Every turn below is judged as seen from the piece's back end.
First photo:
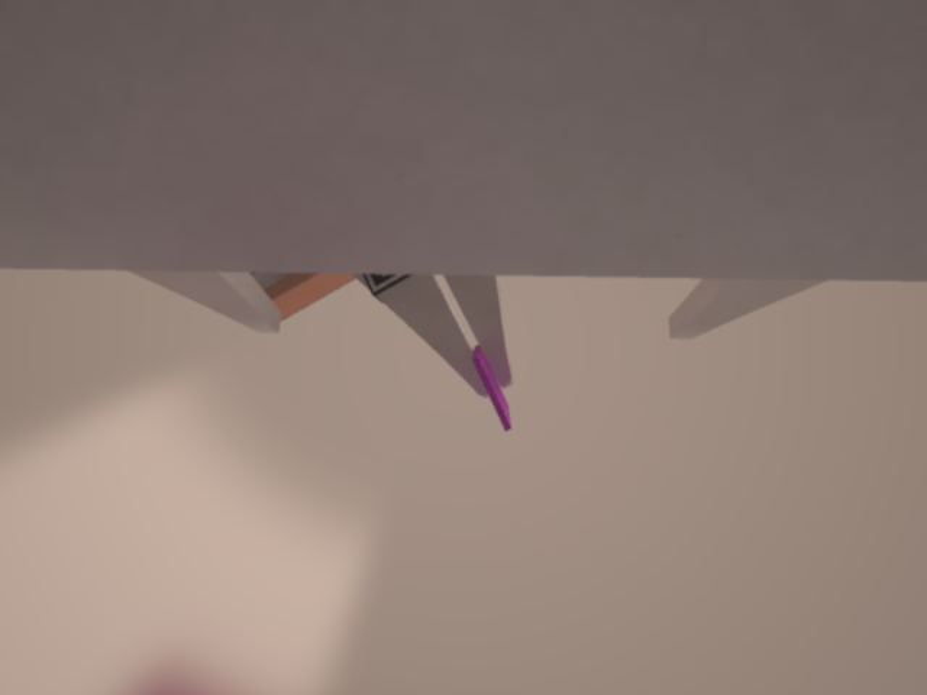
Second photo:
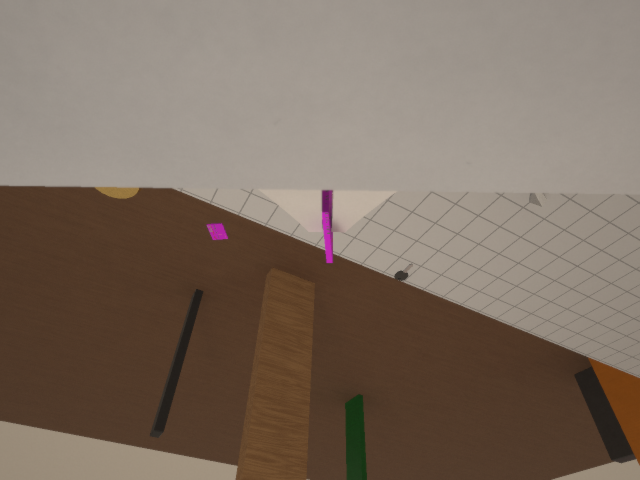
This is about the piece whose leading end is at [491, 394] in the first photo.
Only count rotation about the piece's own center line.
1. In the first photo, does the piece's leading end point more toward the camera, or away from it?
Toward
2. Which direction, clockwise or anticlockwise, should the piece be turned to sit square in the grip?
Clockwise
